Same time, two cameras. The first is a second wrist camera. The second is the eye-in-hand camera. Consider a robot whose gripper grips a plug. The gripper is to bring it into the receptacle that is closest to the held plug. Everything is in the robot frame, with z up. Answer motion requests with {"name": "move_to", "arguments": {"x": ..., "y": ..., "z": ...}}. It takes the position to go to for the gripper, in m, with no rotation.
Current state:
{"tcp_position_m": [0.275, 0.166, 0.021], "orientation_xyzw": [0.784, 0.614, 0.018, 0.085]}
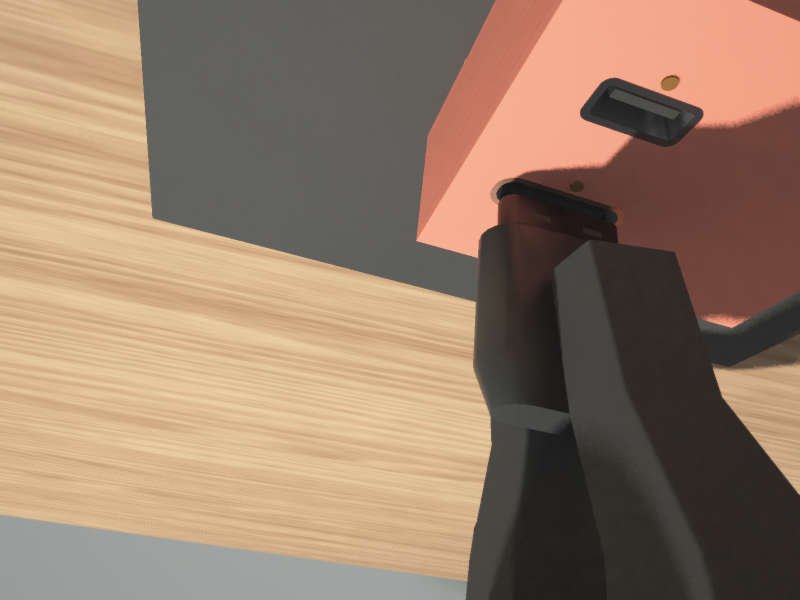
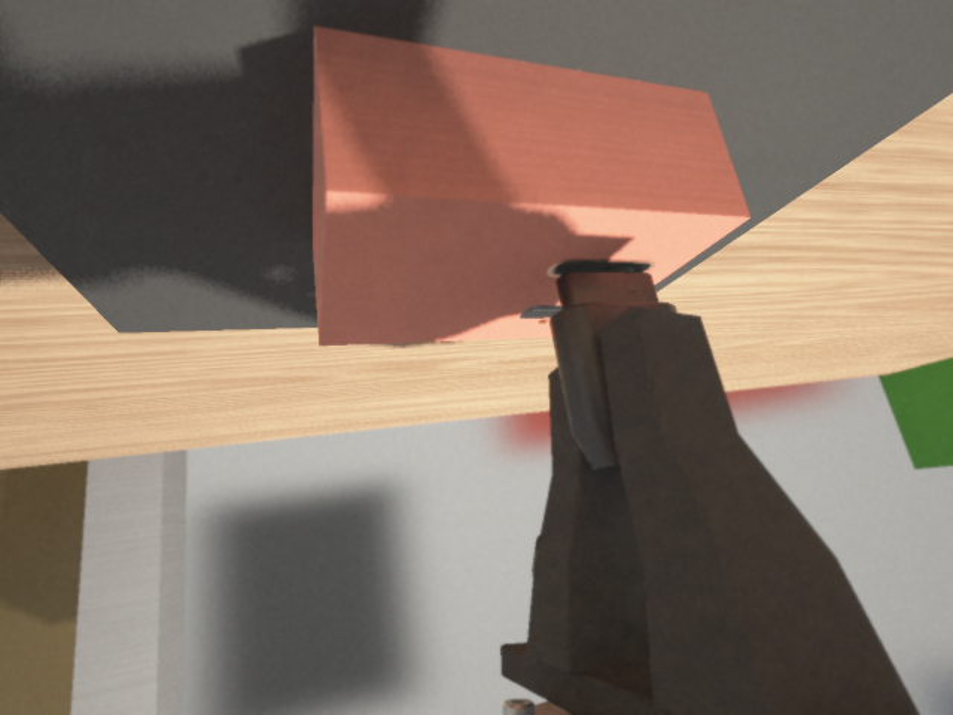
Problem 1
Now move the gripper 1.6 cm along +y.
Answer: {"name": "move_to", "arguments": {"x": 0.275, "y": 0.182, "z": 0.021}}

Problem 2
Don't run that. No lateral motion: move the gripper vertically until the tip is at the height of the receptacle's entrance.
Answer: {"name": "move_to", "arguments": {"x": 0.275, "y": 0.166, "z": 0.019}}
